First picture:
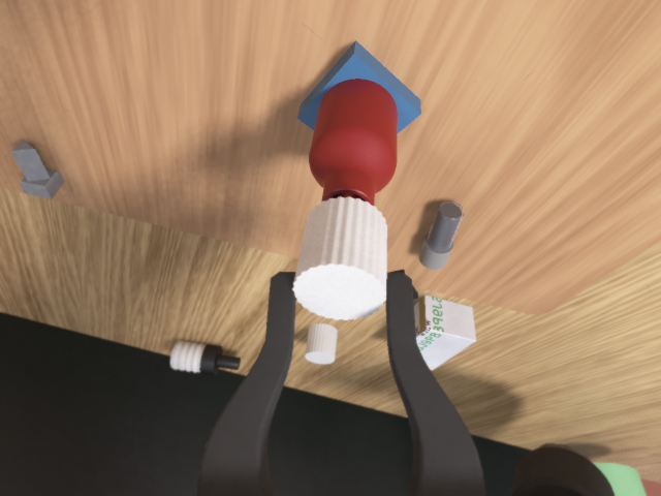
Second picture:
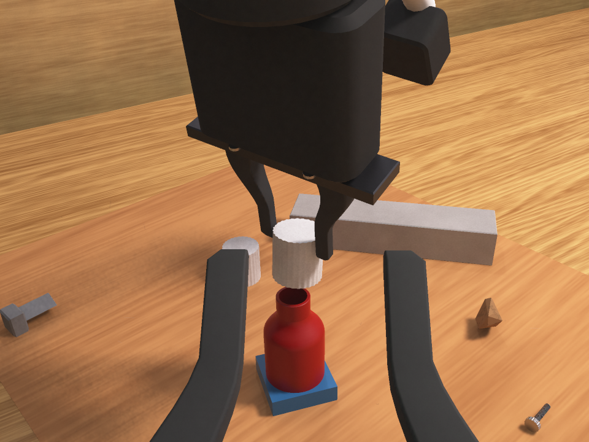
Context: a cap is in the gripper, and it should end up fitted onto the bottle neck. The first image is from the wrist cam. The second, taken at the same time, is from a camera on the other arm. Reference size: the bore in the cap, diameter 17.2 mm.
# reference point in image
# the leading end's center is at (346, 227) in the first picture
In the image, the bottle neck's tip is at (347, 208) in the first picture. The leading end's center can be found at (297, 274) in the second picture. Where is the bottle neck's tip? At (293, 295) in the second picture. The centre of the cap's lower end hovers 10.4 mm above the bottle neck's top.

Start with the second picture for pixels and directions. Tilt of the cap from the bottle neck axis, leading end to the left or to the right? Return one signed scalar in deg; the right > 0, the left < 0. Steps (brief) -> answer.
Leading end at (297, 274)
20 mm back along its center line: (298, 237)
If it were straight, that would be at (296, 238)
The difference has a component of 2.2 px to the right
At about 2.24 px/mm, that's 2.2 / 2.24 = 1.0 mm
Its rear end leans asin(1.0 / 20) = 3° that way, so its leading end points to the left
Answer: -3
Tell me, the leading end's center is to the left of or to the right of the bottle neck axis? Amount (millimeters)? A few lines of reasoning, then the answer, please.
Leading end at (297, 274), bottle neck at (293, 295)
Gap along the axis ≈ 10.4 mm
Pushed straight on, it lands at (297, 292)
Its miss has a component of 4.6 px to the right
Scale that way ≈ 2.13 px/mm
Offset = 4.6 / 2.13 = 2.2 mm
Answer: right, 2.2 mm
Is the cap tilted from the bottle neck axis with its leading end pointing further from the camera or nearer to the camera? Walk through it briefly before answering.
Leading end at (297, 274)
20 mm back along its center line: (298, 237)
If it were straight, that would be at (296, 238)
The difference has a component of 1.6 px further from the camera
At about 1.23 px/mm, that's 1.6 / 1.23 = 1.3 mm
Its rear end leans asin(1.3 / 20) = 4° that way, so its leading end points nearer to the camera
Answer: nearer
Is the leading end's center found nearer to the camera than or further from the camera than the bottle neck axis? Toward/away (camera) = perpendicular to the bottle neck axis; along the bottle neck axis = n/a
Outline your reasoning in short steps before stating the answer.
The second picture: leading end at (297, 274), bottle neck at (293, 295)
The first picture: leading end at (346, 227), bottle neck at (347, 208)
Let g be the gap along the axis, d the offset away from the second picture's camera, and s the offset to the right in the second picture
s ≈ 2.1 mm
In the second picture it looks 9.5 mm out along the axis: 0.78 g + 0.62 d = 9.5
In the first picture it looks 5.5 mm out along the axis: 0.72 g - 0.55 d - 0.42 s = 5.5
Solving: g = 10.5 mm, d = 2.1 mm
Answer: further
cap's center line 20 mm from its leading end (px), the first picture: (340, 283)
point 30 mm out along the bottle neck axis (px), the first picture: (337, 291)
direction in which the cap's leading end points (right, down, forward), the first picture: [0.11, -0.74, 0.66]
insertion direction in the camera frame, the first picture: [0.11, -0.79, 0.60]
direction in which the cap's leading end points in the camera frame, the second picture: [-0.03, 0.88, 0.47]
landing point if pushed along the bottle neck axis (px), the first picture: (349, 201)
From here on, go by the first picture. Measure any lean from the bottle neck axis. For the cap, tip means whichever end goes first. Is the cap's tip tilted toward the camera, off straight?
No.
